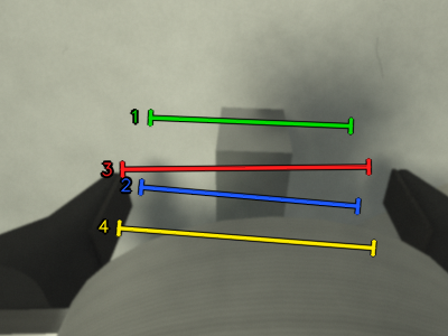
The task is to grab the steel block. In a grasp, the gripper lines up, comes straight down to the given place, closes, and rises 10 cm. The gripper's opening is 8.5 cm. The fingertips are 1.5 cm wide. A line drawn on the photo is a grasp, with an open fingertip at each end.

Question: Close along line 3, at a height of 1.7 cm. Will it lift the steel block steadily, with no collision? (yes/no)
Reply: yes
